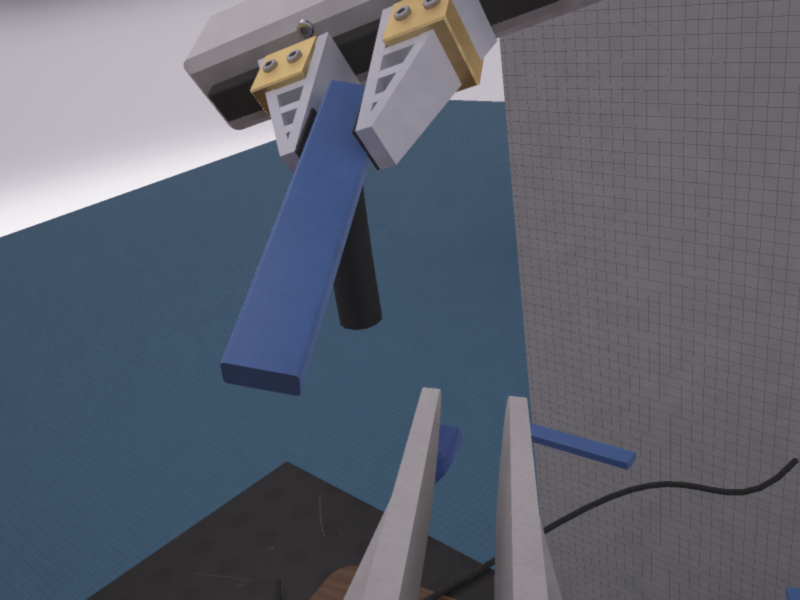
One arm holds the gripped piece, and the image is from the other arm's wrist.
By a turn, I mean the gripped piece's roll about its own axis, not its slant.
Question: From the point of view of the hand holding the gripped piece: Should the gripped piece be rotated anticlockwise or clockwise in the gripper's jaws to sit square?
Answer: clockwise
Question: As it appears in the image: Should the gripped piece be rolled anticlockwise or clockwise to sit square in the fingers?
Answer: anticlockwise
